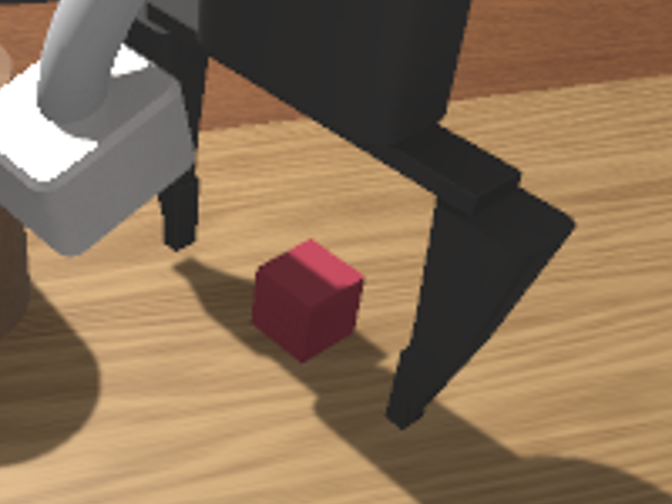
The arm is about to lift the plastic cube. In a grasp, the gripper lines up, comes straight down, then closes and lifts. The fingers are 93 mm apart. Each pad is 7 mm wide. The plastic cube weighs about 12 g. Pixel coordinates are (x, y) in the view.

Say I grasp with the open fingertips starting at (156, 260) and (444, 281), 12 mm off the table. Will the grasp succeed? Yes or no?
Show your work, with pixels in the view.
Way in: clear.
The fingers overlap it by 12 mm from their tips.
They meet a corner or a slope.
That's too steep for friction to hold.
Answer: No
